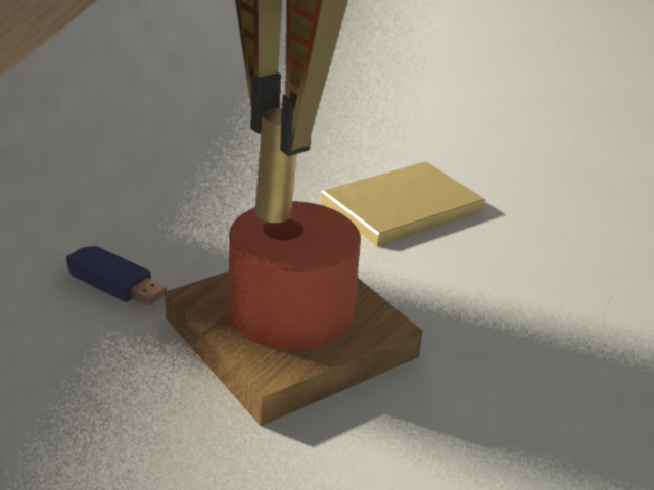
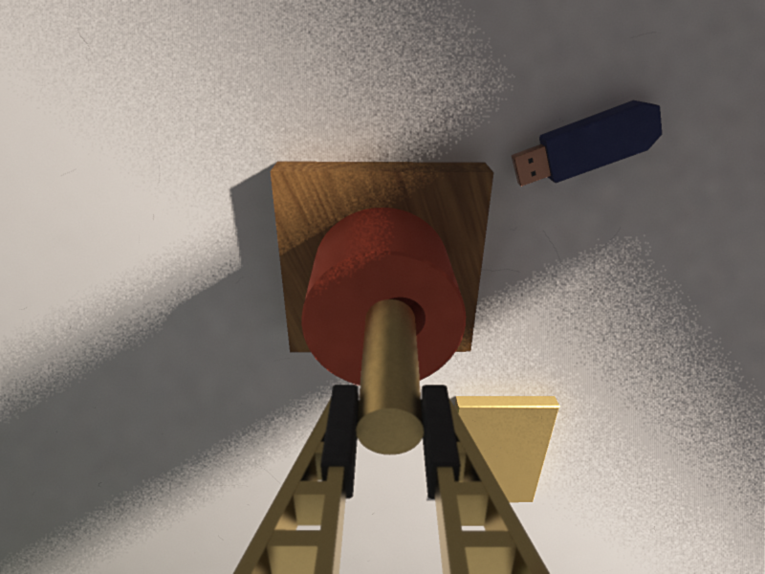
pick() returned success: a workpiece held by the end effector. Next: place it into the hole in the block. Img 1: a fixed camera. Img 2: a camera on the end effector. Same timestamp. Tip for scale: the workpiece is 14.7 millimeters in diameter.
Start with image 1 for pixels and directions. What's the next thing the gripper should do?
Swing the workpiece's back end 3 degrees to the left, pivoting on its tip. Shift the workpiece 0.004 m to the right and 0.007 m away from the viewer. Then push it straight in.
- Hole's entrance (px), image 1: (283, 229)
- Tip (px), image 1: (273, 212)
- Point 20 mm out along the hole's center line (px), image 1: (284, 186)
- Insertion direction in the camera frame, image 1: [-0.06, 0.84, 0.54]
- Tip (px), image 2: (390, 320)
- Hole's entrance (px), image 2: (399, 319)
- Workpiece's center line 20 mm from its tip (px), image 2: (390, 364)
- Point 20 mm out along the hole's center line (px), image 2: (403, 357)
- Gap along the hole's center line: 0.012 m
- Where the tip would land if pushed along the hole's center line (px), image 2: (388, 299)
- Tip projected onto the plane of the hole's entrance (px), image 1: (272, 238)
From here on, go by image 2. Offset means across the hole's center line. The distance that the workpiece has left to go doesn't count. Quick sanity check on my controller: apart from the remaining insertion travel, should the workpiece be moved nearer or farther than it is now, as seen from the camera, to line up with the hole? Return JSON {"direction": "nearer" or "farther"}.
{"direction": "farther"}
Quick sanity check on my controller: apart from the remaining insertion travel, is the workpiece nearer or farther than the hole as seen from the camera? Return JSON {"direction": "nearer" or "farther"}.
{"direction": "nearer"}
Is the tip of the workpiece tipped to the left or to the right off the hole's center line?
Right
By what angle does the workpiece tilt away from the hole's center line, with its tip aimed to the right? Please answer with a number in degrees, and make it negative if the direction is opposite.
2
